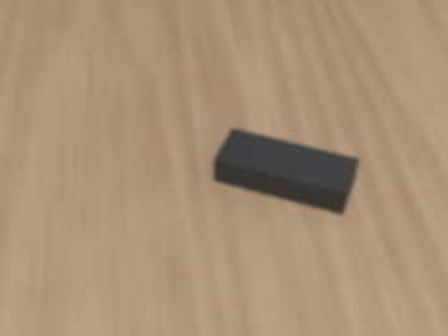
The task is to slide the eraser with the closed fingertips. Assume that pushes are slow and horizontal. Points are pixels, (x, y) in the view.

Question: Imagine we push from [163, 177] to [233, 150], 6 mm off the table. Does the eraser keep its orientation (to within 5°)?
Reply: No.
